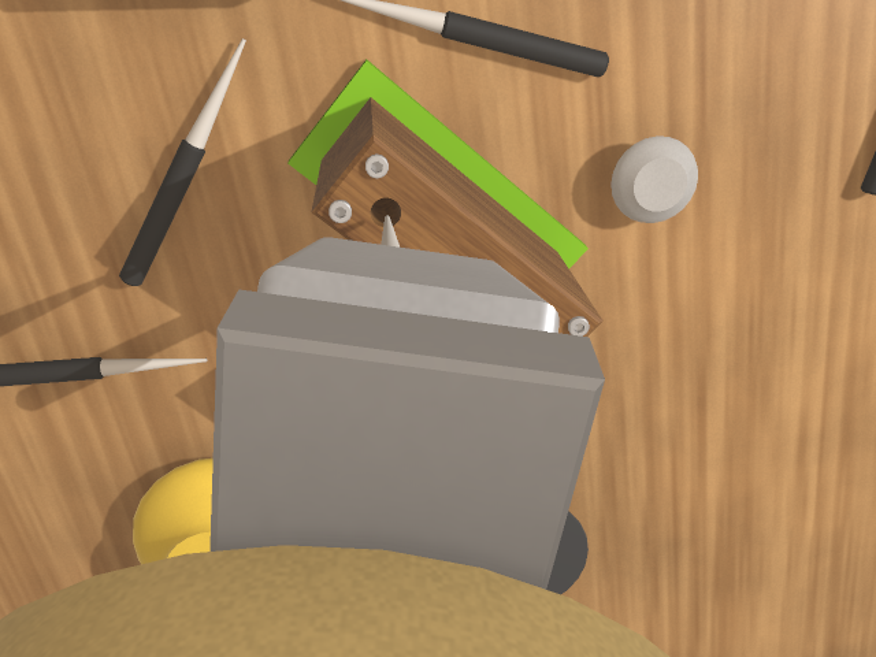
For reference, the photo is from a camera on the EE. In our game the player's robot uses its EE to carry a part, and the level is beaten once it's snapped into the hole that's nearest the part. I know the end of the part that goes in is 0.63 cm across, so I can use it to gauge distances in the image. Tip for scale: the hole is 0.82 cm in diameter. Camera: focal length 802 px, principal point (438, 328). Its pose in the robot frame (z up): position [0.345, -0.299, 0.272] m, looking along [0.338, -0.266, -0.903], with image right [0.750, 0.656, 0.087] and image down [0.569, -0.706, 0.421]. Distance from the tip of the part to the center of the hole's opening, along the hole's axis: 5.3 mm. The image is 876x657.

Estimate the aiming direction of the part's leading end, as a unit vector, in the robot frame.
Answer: [0.00, 0.00, -1.00]
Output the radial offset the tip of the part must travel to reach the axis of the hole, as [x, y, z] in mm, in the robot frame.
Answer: [0.0, -0.3, 0.0]
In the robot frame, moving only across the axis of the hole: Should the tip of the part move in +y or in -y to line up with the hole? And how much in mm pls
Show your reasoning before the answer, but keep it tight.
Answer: Move right ≈ -0.2 mm, along [0.71, 0.71, 0.00]
Move away from the camera ≈ 0.2 mm, along [0.71, -0.71, 0.00]
y: -0.2 × 0.71 + 0.2 × -0.71 = -0.3 mm
=> -y, 0.3 mm
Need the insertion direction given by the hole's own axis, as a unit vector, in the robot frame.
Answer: [0.00, 0.00, -1.00]
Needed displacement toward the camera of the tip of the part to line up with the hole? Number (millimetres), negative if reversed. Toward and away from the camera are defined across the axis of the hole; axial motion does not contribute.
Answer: -0.2
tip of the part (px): (387, 217)
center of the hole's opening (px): (385, 212)
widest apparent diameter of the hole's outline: 31 px
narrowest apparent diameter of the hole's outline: 30 px
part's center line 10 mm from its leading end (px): (388, 229)
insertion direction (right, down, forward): [-0.09, -0.42, 0.90]
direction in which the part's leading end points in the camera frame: [-0.09, -0.42, 0.90]
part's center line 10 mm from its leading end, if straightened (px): (388, 229)
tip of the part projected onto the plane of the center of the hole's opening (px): (386, 211)
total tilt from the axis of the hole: 0 degrees
